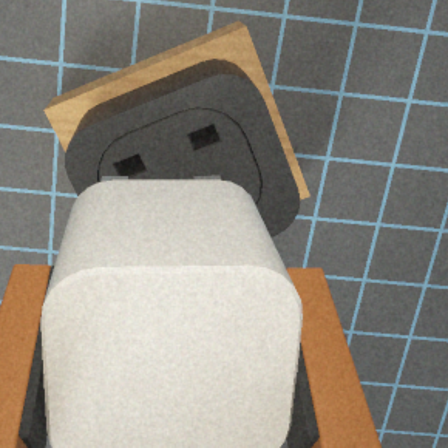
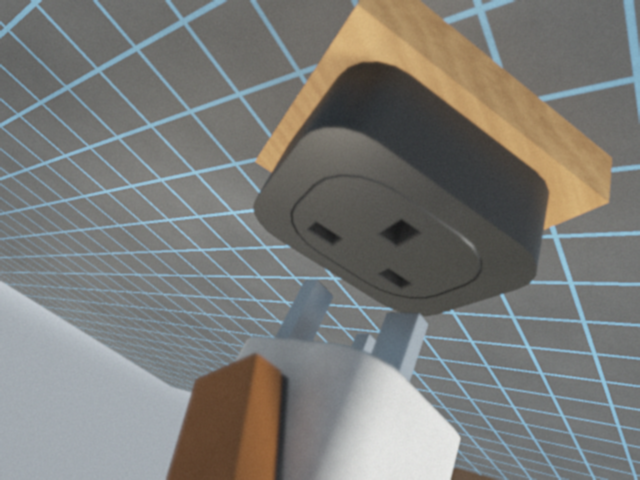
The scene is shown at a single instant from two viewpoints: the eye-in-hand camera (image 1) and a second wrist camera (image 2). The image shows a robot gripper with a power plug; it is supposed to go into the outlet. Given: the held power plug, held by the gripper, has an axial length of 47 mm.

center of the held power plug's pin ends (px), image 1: [160, 218]
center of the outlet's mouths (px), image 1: [180, 181]
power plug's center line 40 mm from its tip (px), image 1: [169, 342]
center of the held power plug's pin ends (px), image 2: [379, 315]
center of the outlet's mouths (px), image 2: [380, 244]
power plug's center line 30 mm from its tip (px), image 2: [325, 450]
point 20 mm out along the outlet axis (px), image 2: [351, 318]
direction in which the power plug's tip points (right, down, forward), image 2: [0.40, -0.76, 0.51]
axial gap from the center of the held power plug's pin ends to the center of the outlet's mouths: 0.016 m
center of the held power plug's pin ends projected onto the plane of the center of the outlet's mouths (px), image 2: [399, 258]
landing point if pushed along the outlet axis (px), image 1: [160, 188]

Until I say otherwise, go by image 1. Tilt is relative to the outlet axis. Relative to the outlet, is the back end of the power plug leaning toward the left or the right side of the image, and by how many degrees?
Toward the right side, 2 degrees

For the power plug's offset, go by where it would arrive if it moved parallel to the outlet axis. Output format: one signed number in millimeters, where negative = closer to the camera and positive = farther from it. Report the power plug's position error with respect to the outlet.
2

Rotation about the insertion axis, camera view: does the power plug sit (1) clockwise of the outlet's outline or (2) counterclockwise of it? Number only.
1

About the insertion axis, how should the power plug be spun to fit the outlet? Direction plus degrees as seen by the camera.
CCW 24°

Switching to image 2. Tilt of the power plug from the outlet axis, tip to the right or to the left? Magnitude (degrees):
right, 2 deg

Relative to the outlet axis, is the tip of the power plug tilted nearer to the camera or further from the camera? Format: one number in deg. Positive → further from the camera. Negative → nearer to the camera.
1
